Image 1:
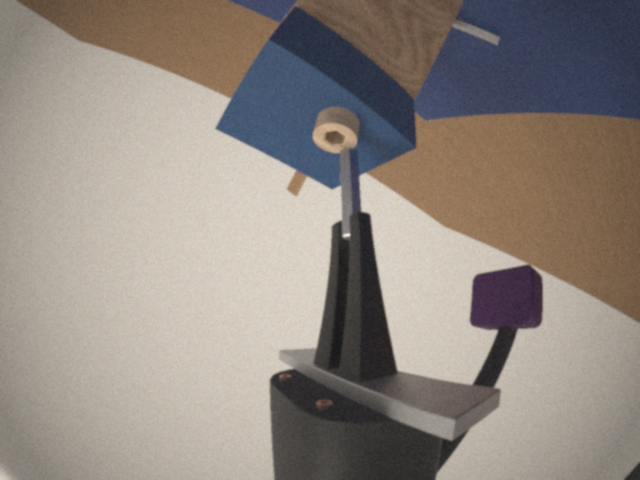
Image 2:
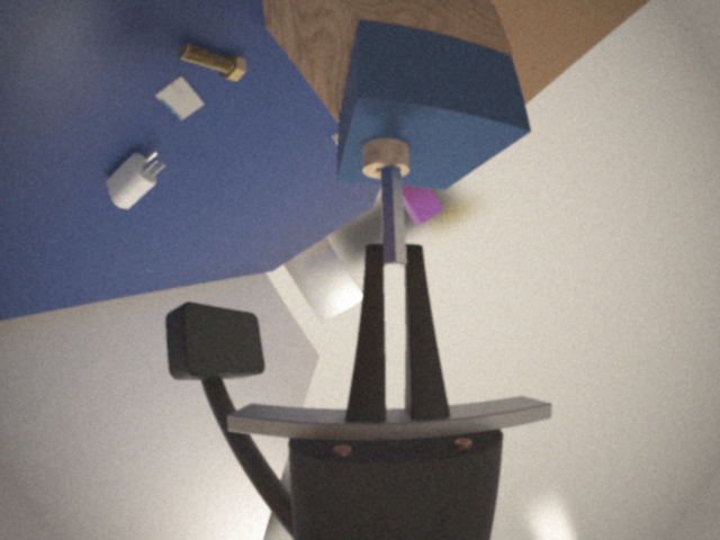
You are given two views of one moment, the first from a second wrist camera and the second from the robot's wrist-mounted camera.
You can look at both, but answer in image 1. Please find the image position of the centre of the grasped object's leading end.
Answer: (348, 152)

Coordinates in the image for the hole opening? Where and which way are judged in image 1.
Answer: (334, 139)

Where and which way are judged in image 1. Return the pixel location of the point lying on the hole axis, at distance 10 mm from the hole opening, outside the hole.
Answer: (331, 155)

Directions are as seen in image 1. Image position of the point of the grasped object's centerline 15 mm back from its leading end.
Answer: (350, 181)

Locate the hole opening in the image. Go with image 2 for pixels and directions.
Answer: (386, 171)

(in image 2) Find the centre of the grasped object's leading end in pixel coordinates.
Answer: (390, 169)

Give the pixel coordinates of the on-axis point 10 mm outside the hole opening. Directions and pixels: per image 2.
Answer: (386, 192)

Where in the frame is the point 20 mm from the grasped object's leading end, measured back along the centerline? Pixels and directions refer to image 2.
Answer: (392, 214)

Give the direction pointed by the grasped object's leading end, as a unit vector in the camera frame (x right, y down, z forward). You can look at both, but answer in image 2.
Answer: [0.00, -0.97, 0.25]

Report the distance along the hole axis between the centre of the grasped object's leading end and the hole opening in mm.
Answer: 2.7 mm

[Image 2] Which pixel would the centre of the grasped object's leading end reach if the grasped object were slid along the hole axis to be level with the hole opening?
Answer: (390, 163)

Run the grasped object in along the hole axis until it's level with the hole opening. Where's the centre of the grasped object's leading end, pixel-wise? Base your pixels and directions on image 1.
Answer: (349, 148)

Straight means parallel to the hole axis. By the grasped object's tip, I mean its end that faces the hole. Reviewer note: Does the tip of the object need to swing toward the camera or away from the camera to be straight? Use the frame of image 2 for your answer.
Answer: The tip needs to swing 12° toward the camera.

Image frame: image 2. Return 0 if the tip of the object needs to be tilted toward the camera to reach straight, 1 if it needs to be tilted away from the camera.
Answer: 0

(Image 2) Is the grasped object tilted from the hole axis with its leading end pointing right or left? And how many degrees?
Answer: 2° left

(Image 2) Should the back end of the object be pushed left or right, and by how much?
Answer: Left, 2°

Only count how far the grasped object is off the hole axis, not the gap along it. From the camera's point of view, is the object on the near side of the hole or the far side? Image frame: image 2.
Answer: The near side.

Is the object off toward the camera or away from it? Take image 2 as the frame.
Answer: toward

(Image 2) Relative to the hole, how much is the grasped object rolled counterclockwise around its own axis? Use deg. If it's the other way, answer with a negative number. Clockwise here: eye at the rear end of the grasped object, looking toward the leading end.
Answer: 9

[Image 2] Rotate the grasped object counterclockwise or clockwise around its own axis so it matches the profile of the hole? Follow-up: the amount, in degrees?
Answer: 9° clockwise
